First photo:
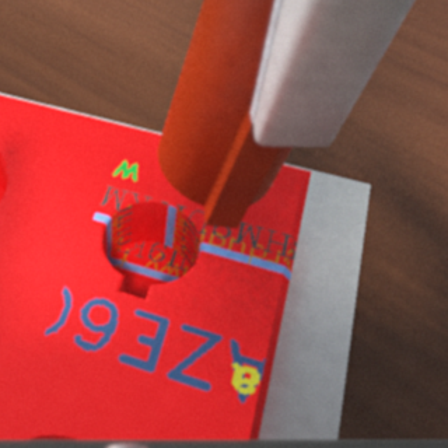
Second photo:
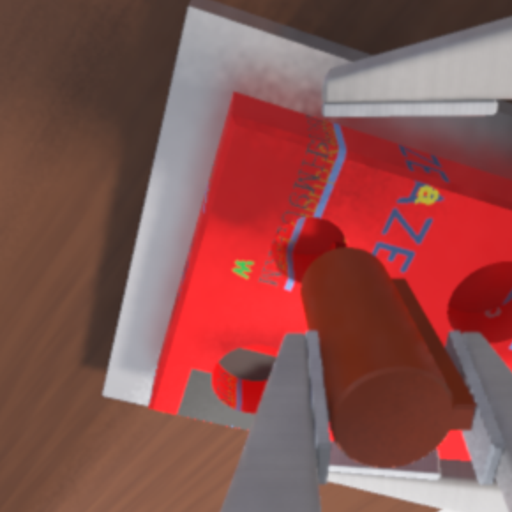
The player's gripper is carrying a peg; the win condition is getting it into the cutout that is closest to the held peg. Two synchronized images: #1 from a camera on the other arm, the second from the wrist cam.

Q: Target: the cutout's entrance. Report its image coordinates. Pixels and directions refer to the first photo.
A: [151, 239]
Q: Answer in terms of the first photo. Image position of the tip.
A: [214, 162]
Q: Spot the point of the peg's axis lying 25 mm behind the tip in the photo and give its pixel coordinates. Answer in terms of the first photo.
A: [262, 50]
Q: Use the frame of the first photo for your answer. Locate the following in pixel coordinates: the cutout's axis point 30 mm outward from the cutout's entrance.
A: [159, 139]
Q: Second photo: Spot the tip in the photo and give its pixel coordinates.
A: [344, 288]
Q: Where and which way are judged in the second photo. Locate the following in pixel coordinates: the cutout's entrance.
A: [310, 252]
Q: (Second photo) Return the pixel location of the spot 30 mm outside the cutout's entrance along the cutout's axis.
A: [318, 321]
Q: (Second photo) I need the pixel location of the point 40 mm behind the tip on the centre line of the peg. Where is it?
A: [383, 395]
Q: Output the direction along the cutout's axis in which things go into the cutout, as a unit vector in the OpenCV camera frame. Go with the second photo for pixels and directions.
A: [0.00, -0.63, 0.78]
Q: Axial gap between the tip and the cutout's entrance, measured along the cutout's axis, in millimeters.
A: 30.4 mm
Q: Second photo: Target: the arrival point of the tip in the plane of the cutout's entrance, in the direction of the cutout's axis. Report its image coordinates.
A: [331, 220]
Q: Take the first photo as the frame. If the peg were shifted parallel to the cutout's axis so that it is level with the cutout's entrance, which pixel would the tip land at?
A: [197, 263]
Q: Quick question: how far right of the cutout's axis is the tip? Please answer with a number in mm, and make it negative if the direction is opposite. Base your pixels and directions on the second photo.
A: +6.5
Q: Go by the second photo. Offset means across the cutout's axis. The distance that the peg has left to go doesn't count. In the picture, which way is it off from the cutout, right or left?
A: right
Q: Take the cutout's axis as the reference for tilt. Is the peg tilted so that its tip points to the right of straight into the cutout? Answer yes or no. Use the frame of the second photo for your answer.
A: no
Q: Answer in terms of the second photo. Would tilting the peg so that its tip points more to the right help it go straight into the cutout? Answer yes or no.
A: yes
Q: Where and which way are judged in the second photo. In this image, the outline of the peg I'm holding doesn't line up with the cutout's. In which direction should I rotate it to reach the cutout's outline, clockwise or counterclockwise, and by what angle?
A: Clockwise, 17°.
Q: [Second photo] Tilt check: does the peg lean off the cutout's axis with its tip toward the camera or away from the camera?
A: away
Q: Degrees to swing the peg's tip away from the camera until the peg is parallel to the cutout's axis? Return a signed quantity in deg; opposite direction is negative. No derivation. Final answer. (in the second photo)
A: -7
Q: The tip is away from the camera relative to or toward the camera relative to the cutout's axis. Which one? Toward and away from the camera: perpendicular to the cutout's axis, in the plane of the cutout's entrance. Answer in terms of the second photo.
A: toward
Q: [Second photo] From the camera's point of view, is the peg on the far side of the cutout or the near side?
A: The near side
